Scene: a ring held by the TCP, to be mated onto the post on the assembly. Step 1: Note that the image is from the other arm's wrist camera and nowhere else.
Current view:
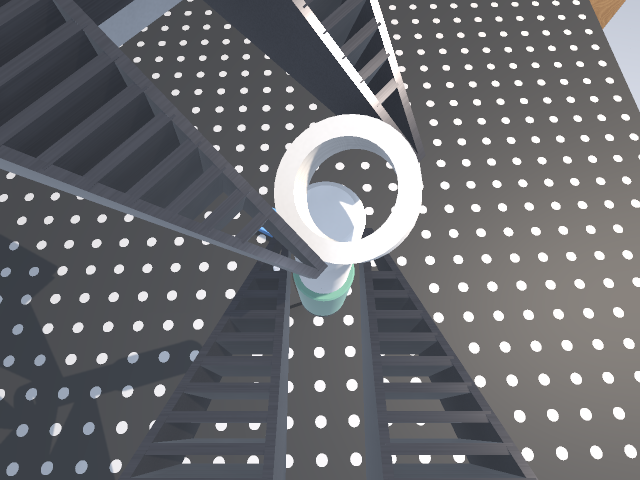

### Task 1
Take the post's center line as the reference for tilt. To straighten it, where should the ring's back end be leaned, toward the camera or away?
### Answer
It should be leaned away from the camera.
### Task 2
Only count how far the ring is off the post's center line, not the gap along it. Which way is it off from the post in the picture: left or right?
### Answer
Right
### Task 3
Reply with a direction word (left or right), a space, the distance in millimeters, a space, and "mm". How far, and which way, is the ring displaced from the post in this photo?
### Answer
right 4.8 mm
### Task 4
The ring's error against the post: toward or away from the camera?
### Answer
Away
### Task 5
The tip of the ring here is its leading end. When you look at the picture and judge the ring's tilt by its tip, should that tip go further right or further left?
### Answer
The tip should go further left.
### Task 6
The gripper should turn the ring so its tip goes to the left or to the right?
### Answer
So the tip goes to the left.
